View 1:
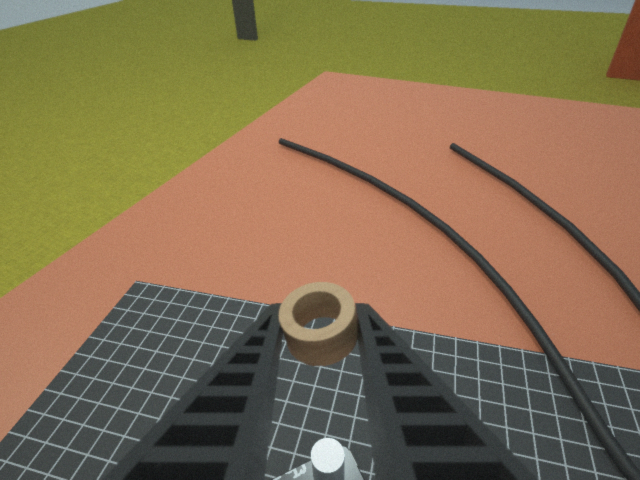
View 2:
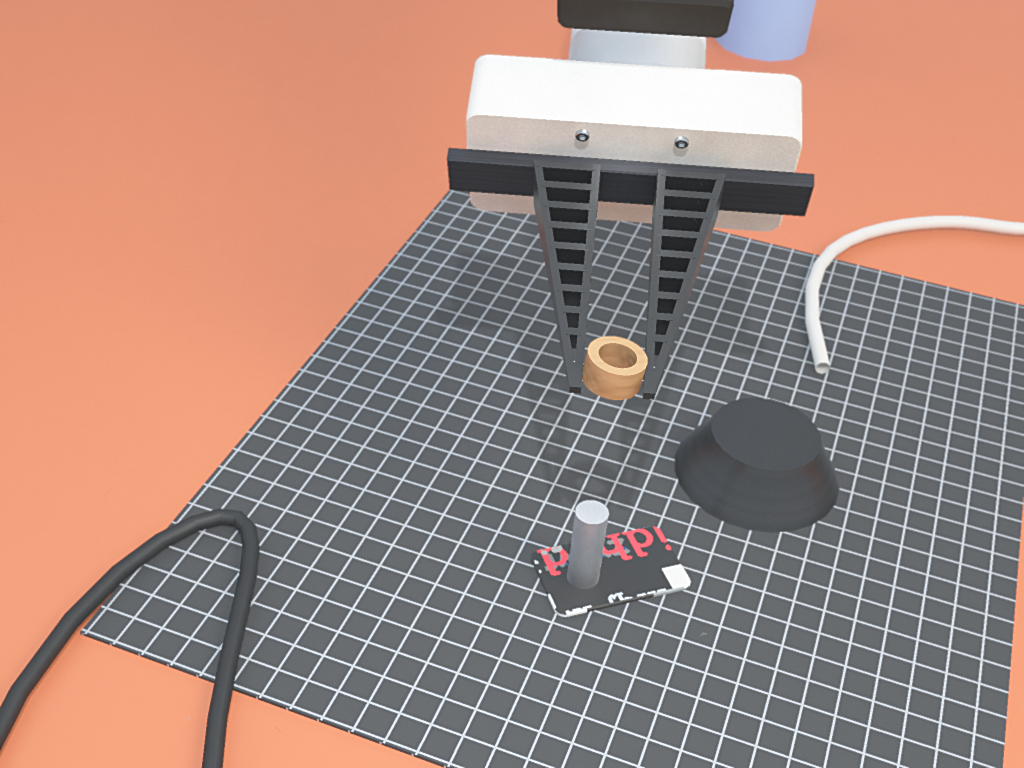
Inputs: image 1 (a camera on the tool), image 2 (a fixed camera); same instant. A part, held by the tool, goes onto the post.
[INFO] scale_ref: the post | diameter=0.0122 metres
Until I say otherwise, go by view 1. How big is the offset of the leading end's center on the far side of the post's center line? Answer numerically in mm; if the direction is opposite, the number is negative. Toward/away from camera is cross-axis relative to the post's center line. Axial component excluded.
3.8
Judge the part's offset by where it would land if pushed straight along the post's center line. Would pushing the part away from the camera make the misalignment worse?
Yes
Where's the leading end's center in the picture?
x=322, y=335
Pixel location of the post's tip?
x=327, y=454
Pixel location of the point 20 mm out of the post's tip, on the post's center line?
x=326, y=428
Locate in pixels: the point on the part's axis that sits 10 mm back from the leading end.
x=316, y=311
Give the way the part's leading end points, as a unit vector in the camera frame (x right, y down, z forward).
[0.14, 0.77, 0.62]
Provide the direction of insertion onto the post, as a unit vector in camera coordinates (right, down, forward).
[0.04, 0.77, 0.63]
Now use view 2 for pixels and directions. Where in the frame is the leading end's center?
x=610, y=380
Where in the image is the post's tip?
x=592, y=512
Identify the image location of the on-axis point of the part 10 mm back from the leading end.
x=617, y=357
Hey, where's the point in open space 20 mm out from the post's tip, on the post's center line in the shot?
x=597, y=471
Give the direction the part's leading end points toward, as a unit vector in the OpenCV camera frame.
[-0.17, 0.75, 0.64]
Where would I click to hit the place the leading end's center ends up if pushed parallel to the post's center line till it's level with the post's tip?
x=590, y=519
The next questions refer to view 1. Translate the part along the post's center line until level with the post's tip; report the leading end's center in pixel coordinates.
x=328, y=444
